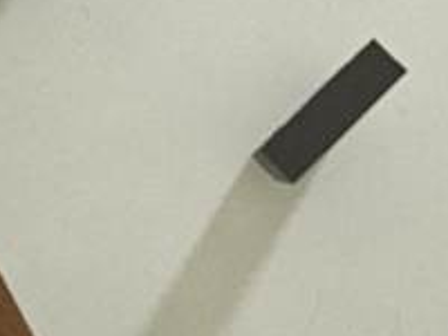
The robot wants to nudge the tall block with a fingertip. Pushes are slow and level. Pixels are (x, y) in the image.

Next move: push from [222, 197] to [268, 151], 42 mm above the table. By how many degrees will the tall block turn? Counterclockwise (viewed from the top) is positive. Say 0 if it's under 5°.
0
